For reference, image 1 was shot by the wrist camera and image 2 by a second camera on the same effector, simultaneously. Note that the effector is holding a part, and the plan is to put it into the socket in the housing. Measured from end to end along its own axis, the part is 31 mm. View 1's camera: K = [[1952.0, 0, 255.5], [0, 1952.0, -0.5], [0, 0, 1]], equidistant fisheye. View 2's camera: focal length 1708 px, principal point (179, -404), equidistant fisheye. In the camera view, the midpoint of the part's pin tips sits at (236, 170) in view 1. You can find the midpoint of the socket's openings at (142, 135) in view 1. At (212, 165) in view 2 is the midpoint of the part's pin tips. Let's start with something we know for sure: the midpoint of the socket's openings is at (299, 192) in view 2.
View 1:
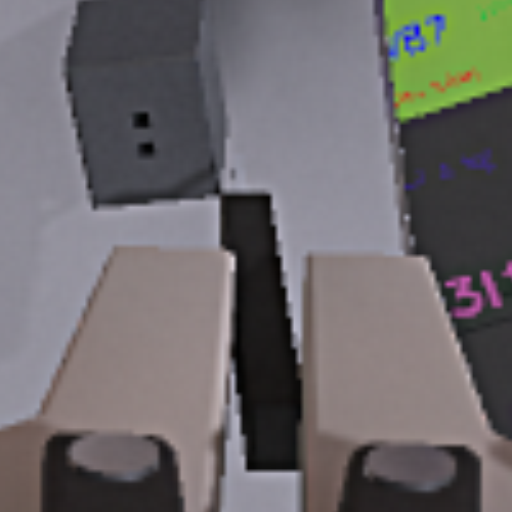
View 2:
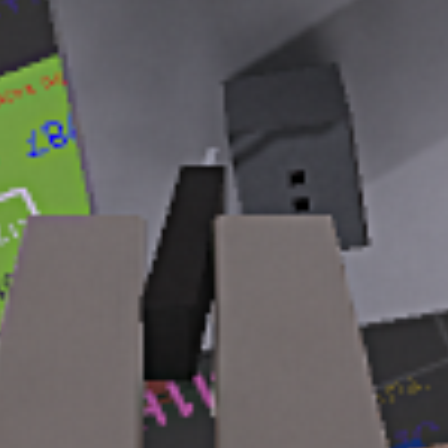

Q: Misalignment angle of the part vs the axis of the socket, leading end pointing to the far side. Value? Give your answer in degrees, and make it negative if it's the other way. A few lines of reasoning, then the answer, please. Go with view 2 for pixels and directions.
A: Leading end at (212, 165)
30 mm back along its center line: (169, 336)
If it were straight, that would be at (222, 347)
The difference has a component of 15.3 px to the near side
At about 12.67 px/mm, that's 15.3 / 12.67 = 1.2 mm
Its back end leans asin(1.2 / 30) = 2° that way, so its leading end points to the far side
So: 2
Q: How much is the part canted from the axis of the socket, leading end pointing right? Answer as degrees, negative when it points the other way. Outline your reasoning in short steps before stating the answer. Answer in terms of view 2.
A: Leading end at (212, 165)
30 mm back along its center line: (169, 336)
If it were straight, that would be at (222, 347)
The difference has a component of 51.6 px left
At about 15.13 px/mm, that's 51.6 / 15.13 = 3.4 mm
Its back end leans asin(3.4 / 30) = 7° that way, so its leading end points right
So: 7
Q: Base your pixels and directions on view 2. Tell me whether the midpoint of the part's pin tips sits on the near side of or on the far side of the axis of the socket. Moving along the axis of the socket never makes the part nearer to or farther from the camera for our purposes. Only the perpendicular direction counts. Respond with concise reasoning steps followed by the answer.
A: View 2: leading end at (212, 165), socket at (299, 192)
View 1: leading end at (236, 170), socket at (142, 135)
Let g be the gap along the axis, d the offset away from view 2's camera, and s the offset to the right in view 2
s ≈ -6.9 mm
In view 2 it looks -3.4 mm out along the axis: 0.43 g + 0.9 d + 0.05 s = -3.4
In view 1 it looks 1.6 mm out along the axis: 0.52 g - 0.83 d + 0.21 s = 1.6
Solving: g = 0.3 mm, d = -3.5 mm
So: near side
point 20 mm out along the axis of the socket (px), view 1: (119, 286)
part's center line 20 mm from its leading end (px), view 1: (259, 331)
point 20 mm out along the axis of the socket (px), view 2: (318, 307)
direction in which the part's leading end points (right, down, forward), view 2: [0.11, -0.07, 0.99]
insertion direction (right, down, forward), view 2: [0.00, -0.09, 1.00]
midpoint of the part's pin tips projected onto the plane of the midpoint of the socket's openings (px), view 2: (212, 164)
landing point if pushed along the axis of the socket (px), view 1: (236, 169)
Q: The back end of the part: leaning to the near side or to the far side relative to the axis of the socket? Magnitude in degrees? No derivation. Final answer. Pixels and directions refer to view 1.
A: far side, 1°
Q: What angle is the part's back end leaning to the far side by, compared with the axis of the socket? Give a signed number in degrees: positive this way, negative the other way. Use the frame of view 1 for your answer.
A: 1
